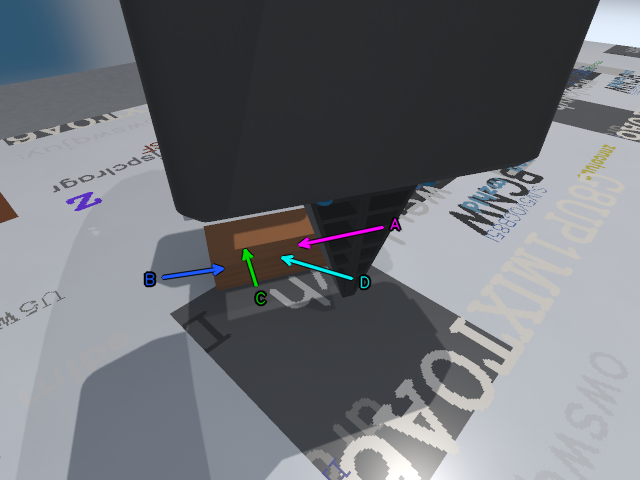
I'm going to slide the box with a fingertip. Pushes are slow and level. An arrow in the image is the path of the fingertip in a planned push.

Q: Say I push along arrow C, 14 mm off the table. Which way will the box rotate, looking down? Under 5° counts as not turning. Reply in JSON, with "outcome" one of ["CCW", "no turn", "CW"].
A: {"outcome": "CW"}
